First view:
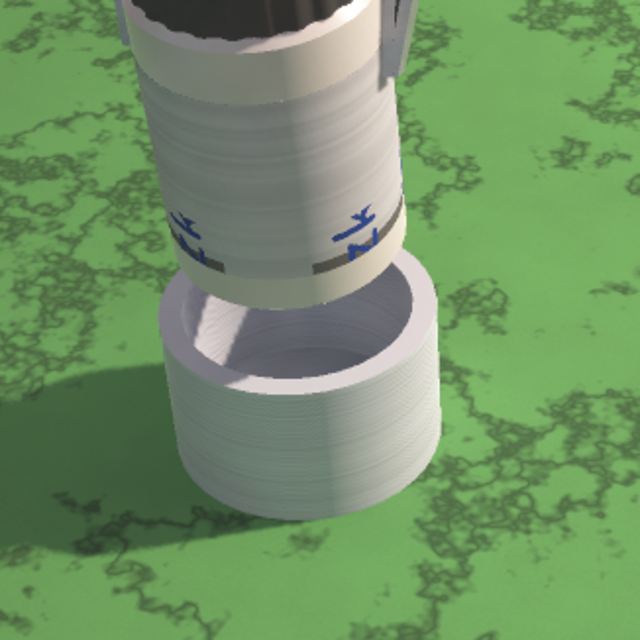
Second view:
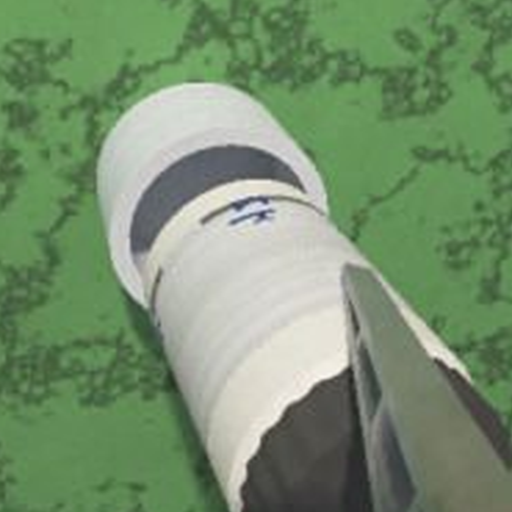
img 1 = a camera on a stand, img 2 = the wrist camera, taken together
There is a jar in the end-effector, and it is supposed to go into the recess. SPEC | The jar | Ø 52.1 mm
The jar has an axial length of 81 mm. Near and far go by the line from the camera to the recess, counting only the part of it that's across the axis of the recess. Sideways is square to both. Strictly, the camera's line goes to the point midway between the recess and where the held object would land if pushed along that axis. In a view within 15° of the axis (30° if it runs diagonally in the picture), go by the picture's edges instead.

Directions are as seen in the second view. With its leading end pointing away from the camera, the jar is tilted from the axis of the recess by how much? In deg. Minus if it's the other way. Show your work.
Leading end at [238, 265]
50 mm back along its center line: [318, 391]
If it were straight, that would be at [300, 390]
The difference has a component of 10.6 px away from the camera
At about 3.56 px/mm, that's 10.6 / 3.56 = 3.0 mm
Its back end leans asin(3.0 / 50) = 3° that way, so its leading end points towards the camera
Final answer: -3
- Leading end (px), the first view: [290, 236]
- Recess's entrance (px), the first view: [297, 304]
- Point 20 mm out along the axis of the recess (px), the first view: [290, 233]
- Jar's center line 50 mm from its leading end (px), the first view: [262, 49]
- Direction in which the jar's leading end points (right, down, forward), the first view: [0.05, 0.67, 0.74]
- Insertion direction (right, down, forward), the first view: [0.02, 0.73, 0.68]
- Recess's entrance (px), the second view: [222, 230]
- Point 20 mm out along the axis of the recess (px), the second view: [240, 266]
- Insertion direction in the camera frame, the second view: [-0.27, -0.39, 0.88]
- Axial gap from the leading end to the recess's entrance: 18.8 mm
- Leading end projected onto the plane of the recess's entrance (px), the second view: [221, 231]
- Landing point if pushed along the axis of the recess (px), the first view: [297, 303]
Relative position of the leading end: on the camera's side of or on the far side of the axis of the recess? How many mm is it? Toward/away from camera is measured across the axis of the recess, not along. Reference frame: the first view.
Far side, 0.5 mm
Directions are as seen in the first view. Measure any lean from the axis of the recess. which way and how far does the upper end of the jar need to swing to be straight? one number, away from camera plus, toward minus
+5°
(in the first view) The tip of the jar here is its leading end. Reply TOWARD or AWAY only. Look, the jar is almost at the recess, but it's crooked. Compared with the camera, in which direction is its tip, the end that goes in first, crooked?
AWAY
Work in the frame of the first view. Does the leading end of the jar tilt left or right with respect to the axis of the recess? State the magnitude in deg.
Right, 2 deg
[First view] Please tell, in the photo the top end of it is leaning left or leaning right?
left
